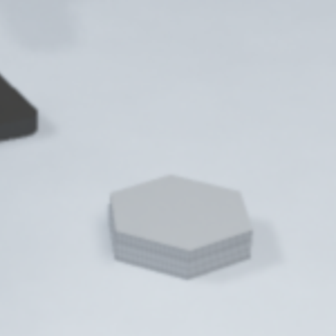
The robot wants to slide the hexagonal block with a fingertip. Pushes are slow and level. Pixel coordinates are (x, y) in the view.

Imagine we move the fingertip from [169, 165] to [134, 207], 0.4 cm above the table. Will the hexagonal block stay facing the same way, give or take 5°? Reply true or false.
false
